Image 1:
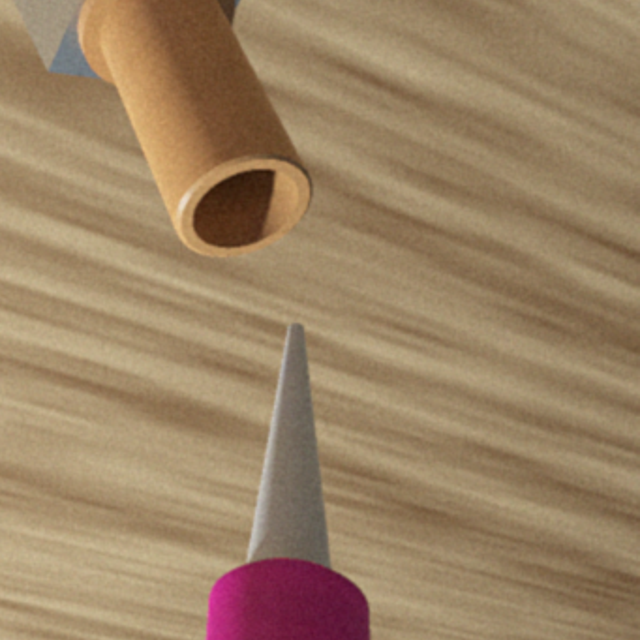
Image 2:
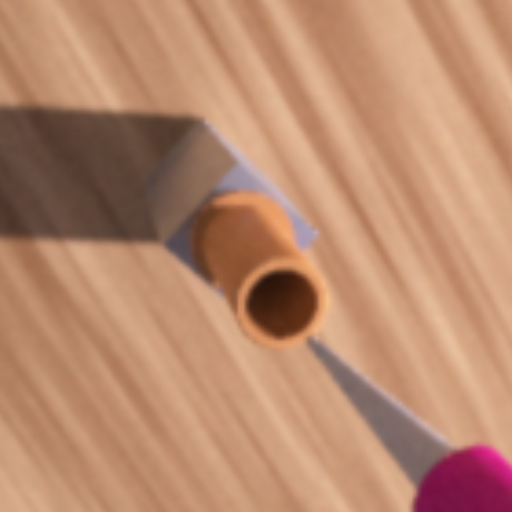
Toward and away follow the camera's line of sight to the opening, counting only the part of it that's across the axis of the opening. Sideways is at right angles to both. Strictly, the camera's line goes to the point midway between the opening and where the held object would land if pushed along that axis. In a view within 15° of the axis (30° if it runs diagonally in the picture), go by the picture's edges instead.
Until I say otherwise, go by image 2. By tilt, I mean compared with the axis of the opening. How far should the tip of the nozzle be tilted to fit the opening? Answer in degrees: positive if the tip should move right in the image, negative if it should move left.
+16°
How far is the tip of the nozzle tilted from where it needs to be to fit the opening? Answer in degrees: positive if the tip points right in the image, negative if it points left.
-16°
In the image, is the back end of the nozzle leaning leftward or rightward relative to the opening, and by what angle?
Rightward, 16°
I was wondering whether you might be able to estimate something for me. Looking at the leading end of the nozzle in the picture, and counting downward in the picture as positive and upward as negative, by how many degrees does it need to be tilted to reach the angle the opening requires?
+11°
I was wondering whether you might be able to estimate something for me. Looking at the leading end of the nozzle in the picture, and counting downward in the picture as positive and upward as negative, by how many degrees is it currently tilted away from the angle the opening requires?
-11°
